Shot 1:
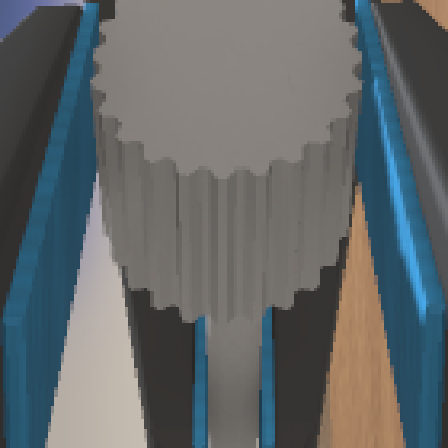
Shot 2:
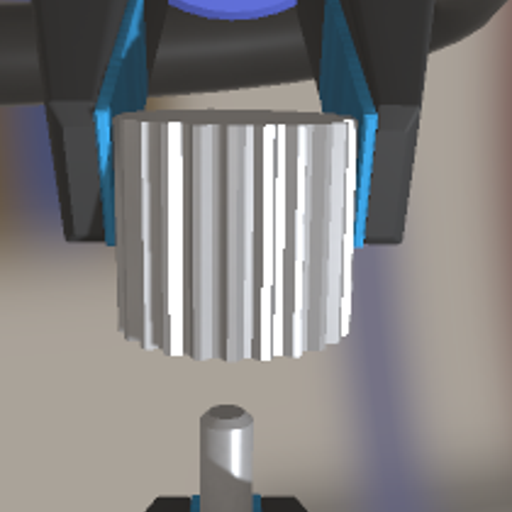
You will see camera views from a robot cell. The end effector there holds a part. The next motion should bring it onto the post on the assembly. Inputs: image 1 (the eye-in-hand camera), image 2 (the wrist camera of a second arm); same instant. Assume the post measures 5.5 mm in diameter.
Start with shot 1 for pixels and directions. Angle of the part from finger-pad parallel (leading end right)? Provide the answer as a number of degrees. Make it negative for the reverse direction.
0
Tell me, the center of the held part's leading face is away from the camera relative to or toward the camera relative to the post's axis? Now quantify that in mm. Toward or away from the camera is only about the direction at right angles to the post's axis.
Away, 1.3 mm
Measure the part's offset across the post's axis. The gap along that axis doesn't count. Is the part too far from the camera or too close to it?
Too far from the camera, by 1.3 mm.
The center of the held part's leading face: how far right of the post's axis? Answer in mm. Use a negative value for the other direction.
-0.8
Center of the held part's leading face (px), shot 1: [227, 201]
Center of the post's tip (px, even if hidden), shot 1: [235, 276]
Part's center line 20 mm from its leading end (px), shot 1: [227, 55]
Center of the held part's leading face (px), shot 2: [234, 322]
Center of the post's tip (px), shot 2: [226, 411]
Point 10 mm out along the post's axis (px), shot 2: [226, 318]
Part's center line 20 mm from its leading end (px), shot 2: [236, 117]
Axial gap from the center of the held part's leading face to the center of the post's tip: 10.0 mm
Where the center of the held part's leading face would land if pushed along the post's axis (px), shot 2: [234, 416]
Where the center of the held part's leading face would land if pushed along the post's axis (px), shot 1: [226, 263]
